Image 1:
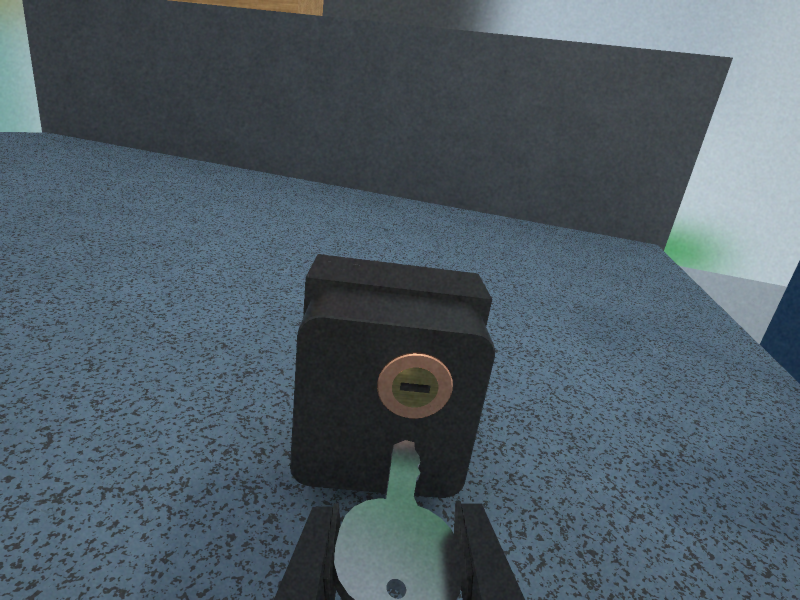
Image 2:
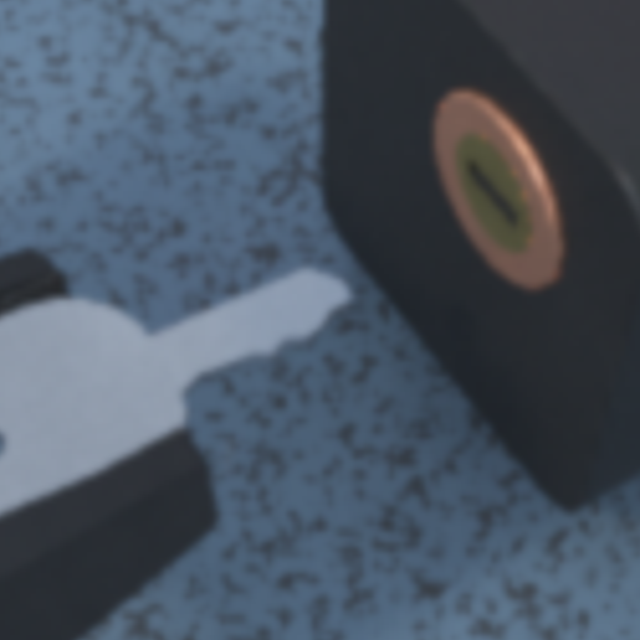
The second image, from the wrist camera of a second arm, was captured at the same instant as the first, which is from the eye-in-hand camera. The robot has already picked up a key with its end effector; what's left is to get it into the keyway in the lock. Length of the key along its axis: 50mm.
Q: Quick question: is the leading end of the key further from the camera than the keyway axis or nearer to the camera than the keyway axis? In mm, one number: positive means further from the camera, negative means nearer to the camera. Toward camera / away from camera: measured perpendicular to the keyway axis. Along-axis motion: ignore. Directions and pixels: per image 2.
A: 6.9
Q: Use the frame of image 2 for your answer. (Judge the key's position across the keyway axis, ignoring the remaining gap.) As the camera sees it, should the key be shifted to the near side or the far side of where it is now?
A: the near side
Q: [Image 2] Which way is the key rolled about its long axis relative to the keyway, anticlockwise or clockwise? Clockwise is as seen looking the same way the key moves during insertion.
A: Clockwise
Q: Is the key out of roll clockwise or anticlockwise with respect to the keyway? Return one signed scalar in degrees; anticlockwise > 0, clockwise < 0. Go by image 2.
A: -5
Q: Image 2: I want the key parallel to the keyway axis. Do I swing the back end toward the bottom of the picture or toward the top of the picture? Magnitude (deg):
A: Down, 4 degrees
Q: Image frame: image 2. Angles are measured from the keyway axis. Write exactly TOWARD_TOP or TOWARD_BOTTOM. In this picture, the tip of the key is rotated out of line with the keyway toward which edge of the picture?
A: TOWARD_BOTTOM
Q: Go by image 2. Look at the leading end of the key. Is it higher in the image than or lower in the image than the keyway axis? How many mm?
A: Lower, 2.2 mm
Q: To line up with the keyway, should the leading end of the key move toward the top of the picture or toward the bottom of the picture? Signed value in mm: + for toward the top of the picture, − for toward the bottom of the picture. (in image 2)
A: 2.2
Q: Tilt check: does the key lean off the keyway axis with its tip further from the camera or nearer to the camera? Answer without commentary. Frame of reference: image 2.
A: Nearer
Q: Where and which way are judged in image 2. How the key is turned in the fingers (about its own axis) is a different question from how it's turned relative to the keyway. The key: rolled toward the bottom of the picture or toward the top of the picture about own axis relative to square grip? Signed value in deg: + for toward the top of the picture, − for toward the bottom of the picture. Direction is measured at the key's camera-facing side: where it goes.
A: -13
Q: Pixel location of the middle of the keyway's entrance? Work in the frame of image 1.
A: (415, 387)
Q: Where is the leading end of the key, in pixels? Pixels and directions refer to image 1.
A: (408, 444)
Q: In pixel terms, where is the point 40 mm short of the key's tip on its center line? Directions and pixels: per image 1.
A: (396, 573)
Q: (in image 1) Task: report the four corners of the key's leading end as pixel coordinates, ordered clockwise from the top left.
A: (405, 440), (414, 442), (412, 448), (403, 446)
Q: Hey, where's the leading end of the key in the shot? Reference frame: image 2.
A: (346, 293)
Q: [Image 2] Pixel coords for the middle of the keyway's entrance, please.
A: (493, 193)
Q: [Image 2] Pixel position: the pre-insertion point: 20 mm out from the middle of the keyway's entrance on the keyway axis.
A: (346, 271)
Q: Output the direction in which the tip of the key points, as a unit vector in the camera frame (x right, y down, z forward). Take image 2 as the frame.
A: [0.88, -0.42, 0.21]
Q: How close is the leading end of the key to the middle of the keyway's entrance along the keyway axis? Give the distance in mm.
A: 18.8 mm
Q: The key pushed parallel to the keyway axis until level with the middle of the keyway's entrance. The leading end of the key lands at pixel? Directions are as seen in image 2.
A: (479, 222)
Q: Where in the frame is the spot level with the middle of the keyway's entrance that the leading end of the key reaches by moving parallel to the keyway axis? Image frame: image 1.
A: (406, 405)
